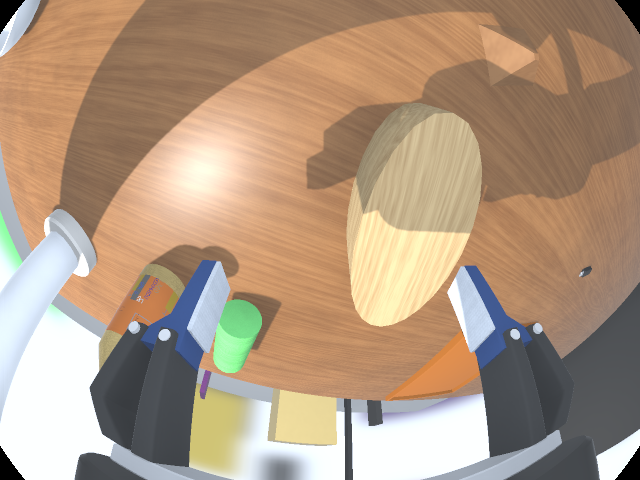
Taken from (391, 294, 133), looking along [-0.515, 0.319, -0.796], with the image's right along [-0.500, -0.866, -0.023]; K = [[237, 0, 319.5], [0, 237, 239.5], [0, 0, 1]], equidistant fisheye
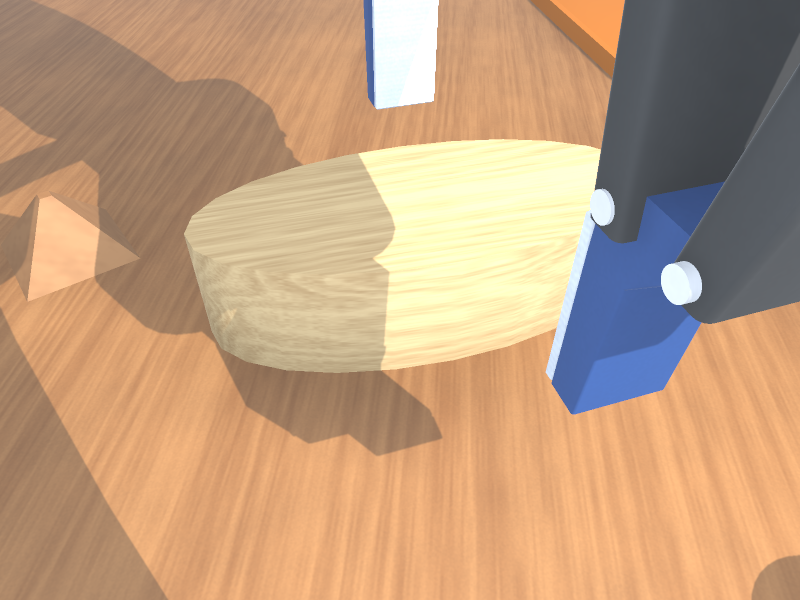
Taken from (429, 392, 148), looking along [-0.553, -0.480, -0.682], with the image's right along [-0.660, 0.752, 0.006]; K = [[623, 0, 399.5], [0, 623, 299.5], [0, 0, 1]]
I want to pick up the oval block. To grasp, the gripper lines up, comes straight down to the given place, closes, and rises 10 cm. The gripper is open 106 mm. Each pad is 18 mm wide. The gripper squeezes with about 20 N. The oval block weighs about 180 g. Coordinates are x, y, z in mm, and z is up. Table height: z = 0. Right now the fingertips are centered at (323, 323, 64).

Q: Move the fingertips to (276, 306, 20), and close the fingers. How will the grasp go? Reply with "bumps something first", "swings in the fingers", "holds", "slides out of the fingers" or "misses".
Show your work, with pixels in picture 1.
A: Open fingertips: (314, 262) and (459, 263)
Their height above the table: 20 mm
Way in: clear.
The fingers overlap it by 21 mm from their tips.
Width at the pads: 62 mm
Once gripped, the pads press on it about 5° from head-on.
Weight: about 180 g
Center of mass: (403, 230), 28 mm horizontally from the middle of where it's gripped
The pads can hold that.
Answer: holds
